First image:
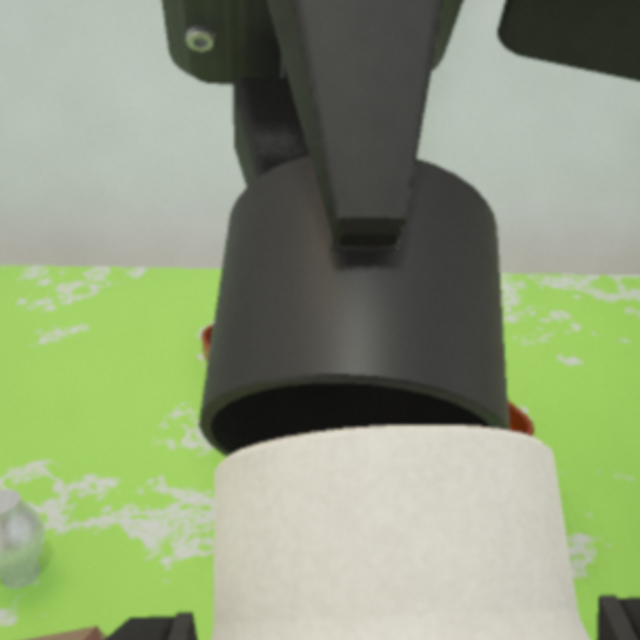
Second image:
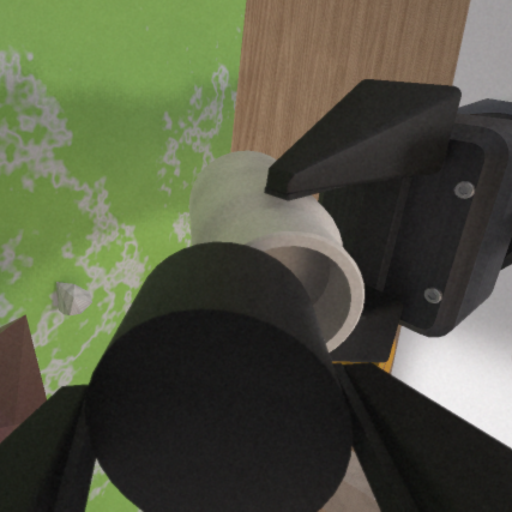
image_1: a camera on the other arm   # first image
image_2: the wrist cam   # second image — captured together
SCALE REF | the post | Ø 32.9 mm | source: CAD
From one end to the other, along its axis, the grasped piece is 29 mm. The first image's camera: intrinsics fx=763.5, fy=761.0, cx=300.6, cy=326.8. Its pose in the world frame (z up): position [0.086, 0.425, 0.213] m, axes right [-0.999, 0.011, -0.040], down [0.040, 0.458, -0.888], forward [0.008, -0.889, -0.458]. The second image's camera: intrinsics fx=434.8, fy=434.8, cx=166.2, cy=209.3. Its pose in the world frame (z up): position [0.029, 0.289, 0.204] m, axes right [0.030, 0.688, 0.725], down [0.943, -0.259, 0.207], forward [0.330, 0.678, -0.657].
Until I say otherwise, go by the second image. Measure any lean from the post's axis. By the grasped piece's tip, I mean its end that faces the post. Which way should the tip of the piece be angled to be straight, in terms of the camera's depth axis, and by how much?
Toward the camera, 8°
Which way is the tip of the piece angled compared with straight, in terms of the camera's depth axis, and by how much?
Away from the camera, 8°
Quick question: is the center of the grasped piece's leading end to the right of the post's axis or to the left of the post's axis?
left
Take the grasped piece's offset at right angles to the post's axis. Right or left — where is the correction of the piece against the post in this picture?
Right
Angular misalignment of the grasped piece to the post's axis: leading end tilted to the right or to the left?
right
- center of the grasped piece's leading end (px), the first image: (351, 442)
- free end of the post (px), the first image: (380, 463)
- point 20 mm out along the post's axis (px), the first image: (367, 280)
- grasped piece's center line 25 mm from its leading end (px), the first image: (359, 267)
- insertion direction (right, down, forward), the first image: [0.04, 0.93, -0.36]
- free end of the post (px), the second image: (286, 304)
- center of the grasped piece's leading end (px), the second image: (222, 327)
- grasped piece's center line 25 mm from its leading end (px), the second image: (213, 410)
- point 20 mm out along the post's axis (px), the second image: (313, 368)
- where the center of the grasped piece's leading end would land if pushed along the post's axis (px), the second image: (219, 313)
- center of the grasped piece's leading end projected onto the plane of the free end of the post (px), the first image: (353, 486)
